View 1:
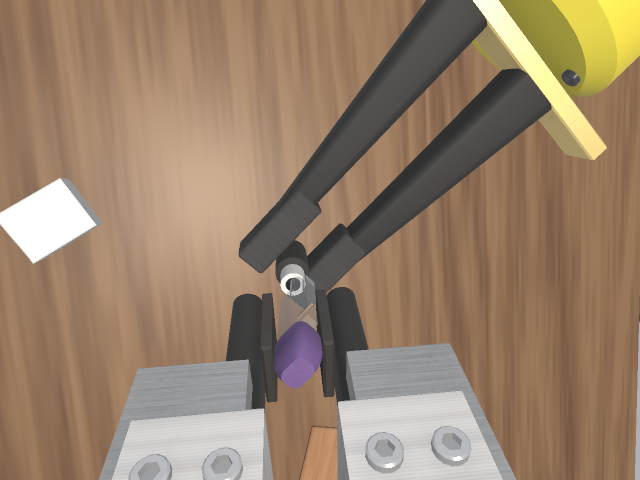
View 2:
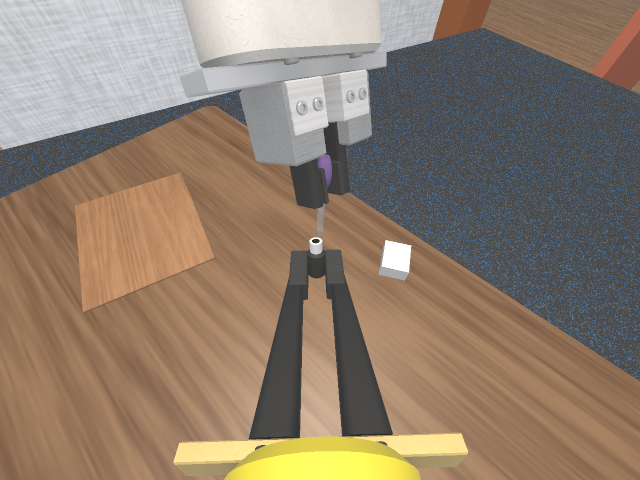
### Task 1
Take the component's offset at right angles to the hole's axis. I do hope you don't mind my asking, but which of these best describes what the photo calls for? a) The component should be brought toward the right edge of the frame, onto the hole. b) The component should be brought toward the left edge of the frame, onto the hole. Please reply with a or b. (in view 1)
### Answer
b
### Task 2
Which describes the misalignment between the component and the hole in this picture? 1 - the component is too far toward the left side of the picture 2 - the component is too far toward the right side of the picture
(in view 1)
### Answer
2
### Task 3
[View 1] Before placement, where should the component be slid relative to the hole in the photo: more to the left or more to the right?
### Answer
It should be slid more to the left.
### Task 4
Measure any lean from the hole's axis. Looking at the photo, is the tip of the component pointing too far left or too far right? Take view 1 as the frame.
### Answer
It's pointing too far right.
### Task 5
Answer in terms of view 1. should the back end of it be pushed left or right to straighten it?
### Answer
right
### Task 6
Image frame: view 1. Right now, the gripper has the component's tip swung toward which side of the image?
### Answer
Right
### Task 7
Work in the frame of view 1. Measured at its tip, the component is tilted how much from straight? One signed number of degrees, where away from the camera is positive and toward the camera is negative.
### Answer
+4°
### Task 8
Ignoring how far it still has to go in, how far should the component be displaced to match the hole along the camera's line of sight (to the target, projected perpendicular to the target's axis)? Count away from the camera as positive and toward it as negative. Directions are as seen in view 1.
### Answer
+4 mm
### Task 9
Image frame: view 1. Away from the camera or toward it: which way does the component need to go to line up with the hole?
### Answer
away
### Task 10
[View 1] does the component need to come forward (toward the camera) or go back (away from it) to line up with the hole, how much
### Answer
back, 4 mm
